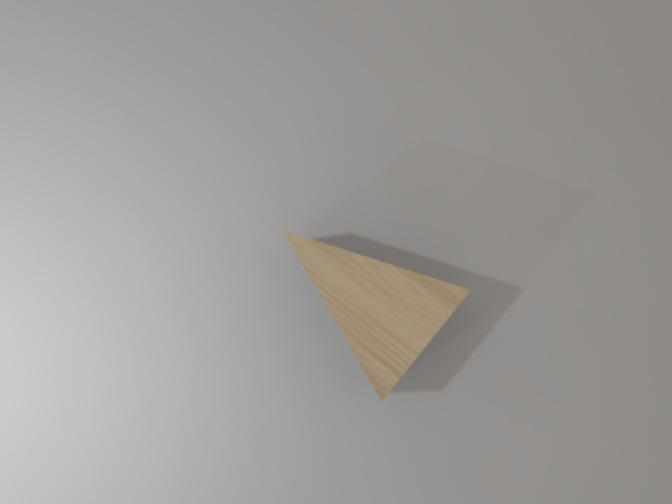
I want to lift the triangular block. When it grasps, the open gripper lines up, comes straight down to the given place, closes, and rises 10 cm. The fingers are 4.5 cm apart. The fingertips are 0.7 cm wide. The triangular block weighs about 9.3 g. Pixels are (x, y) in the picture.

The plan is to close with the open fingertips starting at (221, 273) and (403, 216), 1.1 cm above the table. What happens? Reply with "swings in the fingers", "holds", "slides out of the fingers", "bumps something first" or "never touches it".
holds
